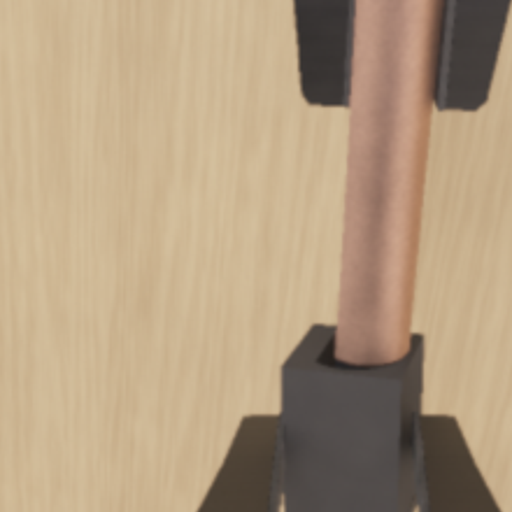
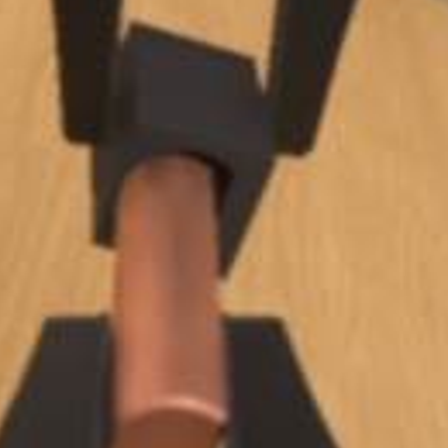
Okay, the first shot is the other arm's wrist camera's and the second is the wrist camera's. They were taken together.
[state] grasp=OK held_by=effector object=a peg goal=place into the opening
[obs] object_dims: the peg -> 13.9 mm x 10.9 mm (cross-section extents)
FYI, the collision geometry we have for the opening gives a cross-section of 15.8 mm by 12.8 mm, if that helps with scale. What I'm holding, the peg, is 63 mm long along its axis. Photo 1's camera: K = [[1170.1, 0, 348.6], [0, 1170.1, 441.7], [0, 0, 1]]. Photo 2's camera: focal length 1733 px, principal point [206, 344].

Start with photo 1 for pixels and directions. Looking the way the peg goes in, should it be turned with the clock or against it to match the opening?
With it

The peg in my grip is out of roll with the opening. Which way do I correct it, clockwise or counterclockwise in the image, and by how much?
Clockwise, by 7°.

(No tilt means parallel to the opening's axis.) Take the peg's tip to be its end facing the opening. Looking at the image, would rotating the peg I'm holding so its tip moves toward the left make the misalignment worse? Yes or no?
Yes

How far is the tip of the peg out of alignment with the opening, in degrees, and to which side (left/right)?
3 degrees, left

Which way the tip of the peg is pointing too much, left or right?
It points too much to the left.

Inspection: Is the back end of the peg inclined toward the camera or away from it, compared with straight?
The back end is inclined 6° toward the camera.

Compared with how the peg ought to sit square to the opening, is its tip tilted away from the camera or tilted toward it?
Away from the camera

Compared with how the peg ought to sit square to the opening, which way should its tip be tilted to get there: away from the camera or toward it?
Toward it

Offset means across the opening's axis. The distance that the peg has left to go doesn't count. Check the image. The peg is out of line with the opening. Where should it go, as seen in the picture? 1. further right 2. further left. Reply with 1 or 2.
2

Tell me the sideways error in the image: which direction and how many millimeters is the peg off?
Right, 2 mm
